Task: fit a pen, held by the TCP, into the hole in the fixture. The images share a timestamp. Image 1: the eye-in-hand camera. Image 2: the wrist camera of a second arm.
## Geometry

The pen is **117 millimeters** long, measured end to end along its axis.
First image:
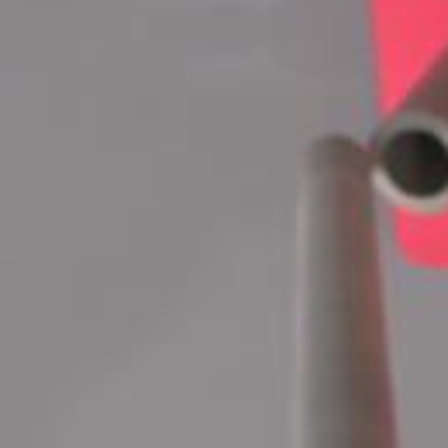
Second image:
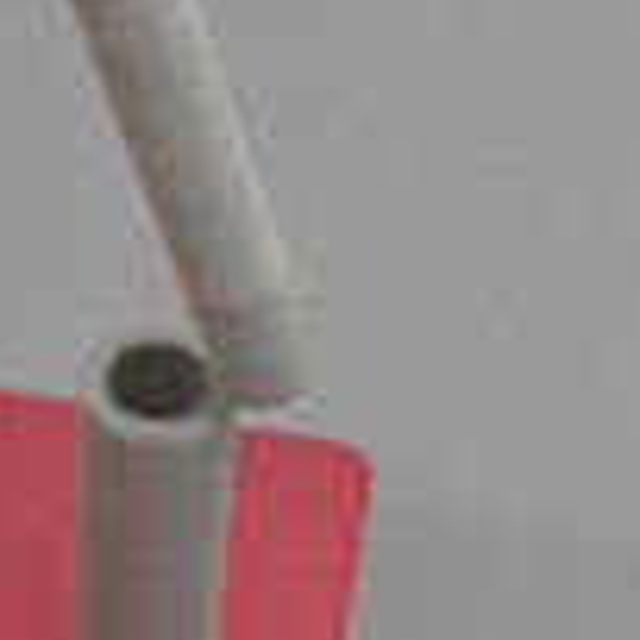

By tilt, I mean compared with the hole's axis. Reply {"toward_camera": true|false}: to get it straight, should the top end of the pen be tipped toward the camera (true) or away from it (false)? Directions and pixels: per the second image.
{"toward_camera": true}
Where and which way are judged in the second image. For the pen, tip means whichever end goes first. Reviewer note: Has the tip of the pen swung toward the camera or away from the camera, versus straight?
The tip has swung 3° toward the camera.
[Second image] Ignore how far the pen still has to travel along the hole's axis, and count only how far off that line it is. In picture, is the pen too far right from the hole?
Yes
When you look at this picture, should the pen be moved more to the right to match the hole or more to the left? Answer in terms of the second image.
left
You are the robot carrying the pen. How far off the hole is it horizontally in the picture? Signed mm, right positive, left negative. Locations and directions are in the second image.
+9.3 mm
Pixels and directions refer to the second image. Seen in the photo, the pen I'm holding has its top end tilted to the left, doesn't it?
Yes
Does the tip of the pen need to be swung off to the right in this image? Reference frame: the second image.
No.
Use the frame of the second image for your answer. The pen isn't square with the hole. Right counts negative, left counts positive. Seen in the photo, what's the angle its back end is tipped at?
20°
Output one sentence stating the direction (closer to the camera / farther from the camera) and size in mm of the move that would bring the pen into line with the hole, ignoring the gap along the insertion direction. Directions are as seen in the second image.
Move it 1.8 mm farther from the camera.
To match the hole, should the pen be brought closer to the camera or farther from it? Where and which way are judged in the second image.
Farther
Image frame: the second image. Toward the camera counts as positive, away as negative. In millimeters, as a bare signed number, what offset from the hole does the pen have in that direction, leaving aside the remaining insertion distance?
1.8
